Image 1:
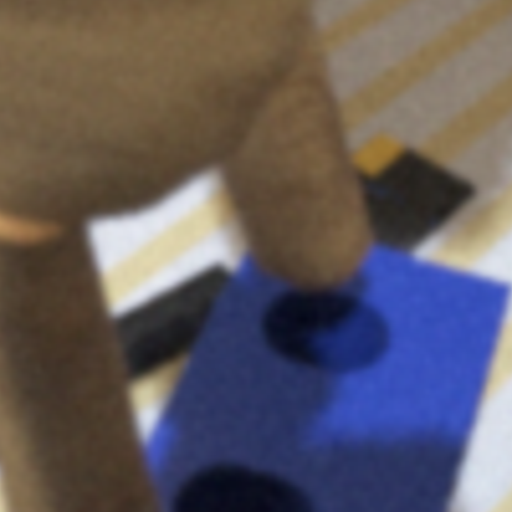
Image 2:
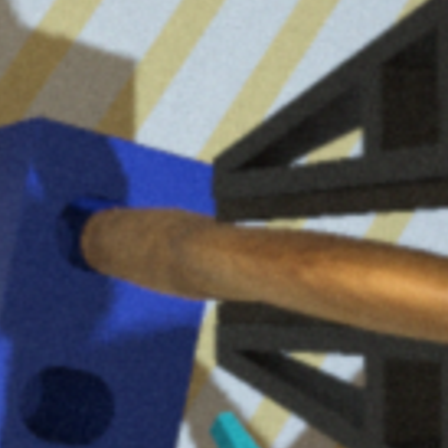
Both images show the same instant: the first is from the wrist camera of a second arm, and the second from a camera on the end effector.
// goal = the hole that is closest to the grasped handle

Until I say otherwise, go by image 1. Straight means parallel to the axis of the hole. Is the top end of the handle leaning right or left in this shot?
Left.
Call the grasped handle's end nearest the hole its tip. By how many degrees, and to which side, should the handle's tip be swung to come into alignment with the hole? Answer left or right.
14 degrees, left
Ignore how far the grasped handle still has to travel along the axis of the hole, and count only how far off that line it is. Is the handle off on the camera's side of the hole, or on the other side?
the camera's side
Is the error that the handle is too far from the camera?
No
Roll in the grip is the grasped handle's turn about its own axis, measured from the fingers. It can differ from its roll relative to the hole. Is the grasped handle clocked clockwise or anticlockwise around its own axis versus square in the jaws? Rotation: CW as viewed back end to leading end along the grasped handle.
clockwise
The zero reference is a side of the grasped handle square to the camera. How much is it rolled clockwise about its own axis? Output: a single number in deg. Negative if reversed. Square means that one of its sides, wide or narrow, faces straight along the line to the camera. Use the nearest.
30
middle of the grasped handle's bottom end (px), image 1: (319, 268)
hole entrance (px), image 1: (325, 329)
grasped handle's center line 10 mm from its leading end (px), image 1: (299, 205)
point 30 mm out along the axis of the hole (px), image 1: (340, 138)
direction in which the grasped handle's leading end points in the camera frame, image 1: [0.28, 0.63, 0.73]
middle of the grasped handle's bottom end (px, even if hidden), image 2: (124, 244)
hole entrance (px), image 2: (102, 235)
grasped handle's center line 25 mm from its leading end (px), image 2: (149, 248)
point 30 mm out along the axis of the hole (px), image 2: (180, 232)
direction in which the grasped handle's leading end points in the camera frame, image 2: [-0.20, -0.10, 0.97]
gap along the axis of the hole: 12.1 mm
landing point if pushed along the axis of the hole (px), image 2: (95, 245)
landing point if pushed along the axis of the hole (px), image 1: (314, 337)
